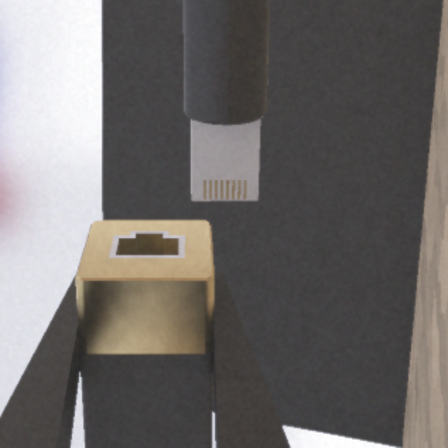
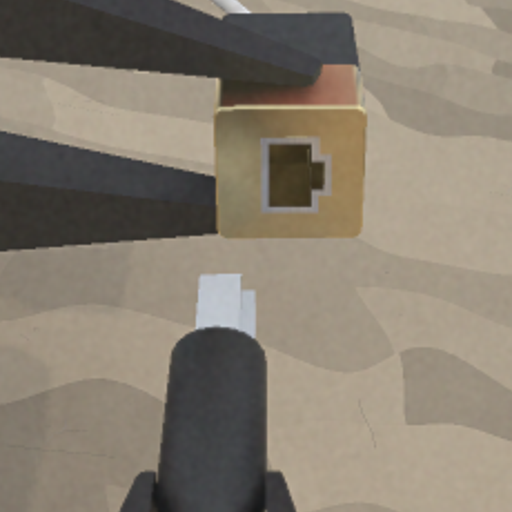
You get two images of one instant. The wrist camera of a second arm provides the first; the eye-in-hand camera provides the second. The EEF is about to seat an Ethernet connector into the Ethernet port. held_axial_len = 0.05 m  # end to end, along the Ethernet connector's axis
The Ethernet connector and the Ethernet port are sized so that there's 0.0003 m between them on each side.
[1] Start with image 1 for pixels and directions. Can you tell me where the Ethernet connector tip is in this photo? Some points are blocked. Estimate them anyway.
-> [223, 193]

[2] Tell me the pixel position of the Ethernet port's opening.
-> [148, 246]

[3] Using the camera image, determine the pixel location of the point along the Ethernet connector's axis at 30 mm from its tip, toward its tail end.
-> [226, 25]

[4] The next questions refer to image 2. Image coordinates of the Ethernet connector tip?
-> [221, 302]

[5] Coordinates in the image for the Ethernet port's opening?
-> [290, 175]

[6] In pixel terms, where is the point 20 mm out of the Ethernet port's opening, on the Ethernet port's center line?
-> [292, 241]

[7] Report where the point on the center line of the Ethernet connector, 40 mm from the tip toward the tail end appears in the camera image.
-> [211, 479]

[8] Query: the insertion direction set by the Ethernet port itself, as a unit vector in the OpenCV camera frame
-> [0.00, -0.55, 0.83]

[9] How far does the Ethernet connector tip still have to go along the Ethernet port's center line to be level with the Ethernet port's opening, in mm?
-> 16 mm

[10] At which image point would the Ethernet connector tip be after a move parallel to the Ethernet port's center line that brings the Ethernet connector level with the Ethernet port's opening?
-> [225, 247]

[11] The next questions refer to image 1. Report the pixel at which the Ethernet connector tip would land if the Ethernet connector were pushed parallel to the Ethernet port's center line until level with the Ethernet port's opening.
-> [222, 275]

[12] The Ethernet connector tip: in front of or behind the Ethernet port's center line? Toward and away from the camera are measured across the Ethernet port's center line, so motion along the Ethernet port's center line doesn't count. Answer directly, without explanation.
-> in front

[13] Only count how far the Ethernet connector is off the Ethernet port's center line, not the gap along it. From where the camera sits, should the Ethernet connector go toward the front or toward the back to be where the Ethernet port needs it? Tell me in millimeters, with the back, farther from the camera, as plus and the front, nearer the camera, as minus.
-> +12 mm

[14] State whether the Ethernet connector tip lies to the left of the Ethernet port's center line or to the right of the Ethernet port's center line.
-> right

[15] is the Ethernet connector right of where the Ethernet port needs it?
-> yes

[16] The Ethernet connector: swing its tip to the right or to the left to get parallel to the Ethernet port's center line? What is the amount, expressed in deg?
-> 0°

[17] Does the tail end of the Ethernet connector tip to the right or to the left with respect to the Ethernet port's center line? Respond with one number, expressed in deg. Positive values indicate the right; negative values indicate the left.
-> 0

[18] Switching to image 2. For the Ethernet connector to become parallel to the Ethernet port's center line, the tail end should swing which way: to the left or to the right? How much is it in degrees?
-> 0°

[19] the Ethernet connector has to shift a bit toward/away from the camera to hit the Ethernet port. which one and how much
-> toward, 15 mm

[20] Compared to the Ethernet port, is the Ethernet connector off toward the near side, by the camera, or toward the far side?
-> Toward the far side, 15 mm.
